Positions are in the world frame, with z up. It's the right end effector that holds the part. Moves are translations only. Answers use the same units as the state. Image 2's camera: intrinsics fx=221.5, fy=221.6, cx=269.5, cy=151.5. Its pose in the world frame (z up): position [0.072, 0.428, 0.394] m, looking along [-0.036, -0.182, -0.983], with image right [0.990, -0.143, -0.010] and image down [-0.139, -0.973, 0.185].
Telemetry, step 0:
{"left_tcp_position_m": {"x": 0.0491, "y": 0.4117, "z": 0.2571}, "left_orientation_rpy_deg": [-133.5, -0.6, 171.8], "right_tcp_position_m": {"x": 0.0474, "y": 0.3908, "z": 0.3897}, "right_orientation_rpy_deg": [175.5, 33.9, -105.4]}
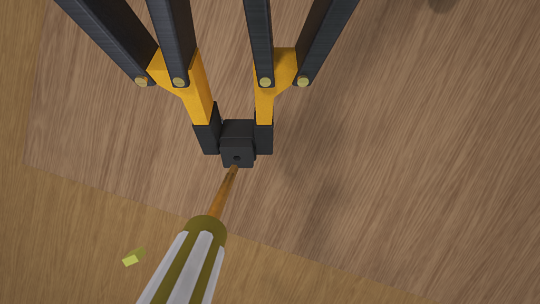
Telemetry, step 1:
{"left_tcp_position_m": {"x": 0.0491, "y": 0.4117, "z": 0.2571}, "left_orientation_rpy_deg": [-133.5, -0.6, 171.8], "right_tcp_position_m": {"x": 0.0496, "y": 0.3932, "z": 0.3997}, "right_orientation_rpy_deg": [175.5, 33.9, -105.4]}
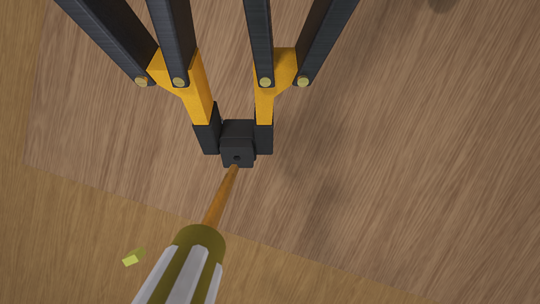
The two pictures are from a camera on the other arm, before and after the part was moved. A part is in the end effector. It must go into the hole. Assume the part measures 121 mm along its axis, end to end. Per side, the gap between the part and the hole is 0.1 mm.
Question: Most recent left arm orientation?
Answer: [-133.5, -0.6, 171.8]
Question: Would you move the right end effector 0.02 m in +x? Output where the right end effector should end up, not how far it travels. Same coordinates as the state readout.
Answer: {"x": 0.0696, "y": 0.3932, "z": 0.3997}
